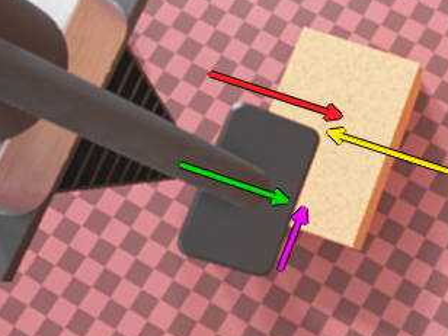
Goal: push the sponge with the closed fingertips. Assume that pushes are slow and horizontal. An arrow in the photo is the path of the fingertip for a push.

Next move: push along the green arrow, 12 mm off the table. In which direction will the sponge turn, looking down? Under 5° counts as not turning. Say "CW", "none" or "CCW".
CCW
